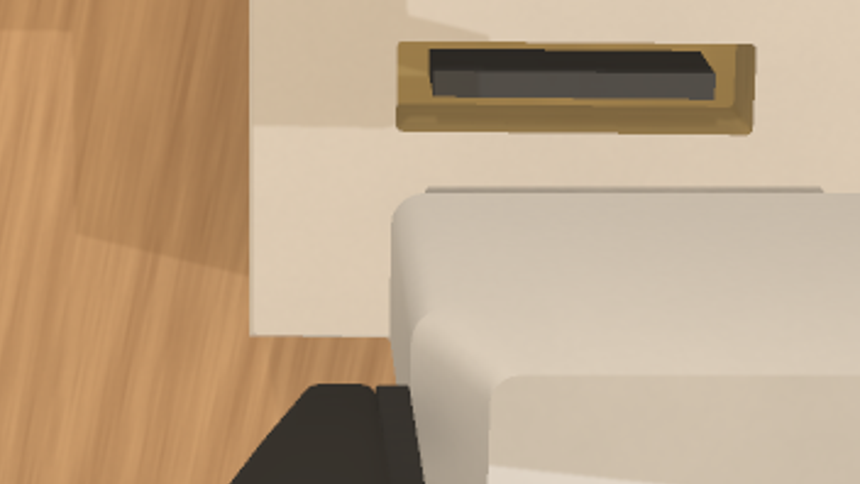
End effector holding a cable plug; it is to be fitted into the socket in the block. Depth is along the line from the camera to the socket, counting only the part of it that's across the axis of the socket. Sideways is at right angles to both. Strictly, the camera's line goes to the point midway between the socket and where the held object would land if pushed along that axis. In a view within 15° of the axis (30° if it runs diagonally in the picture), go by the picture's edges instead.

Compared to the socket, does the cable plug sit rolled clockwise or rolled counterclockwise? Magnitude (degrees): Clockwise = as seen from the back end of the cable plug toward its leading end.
0 degrees
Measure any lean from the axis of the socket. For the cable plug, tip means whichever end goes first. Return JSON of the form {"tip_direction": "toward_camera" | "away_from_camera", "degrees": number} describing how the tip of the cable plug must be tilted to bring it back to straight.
{"tip_direction": "away_from_camera", "degrees": 3}
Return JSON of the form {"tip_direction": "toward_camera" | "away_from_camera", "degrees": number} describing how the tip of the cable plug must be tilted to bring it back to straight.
{"tip_direction": "away_from_camera", "degrees": 3}
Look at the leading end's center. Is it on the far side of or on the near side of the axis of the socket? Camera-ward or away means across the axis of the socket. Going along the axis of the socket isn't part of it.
Far side
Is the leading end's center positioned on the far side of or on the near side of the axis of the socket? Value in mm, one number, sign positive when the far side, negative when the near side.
6
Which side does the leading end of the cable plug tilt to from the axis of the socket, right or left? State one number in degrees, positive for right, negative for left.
-1
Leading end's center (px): [621, 232]
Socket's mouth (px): [575, 88]
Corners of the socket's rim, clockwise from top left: [397, 40], [756, 44], [752, 135], [396, 131]
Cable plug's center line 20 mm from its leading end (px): [675, 352]
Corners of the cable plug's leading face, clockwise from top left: [425, 185], [821, 185], [815, 279], [423, 279]
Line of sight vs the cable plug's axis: 26 degrees
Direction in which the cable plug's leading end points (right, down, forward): [0.00, -0.21, 0.98]
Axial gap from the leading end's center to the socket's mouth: 19 mm
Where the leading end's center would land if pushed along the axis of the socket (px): [588, 151]
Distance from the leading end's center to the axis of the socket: 6 mm
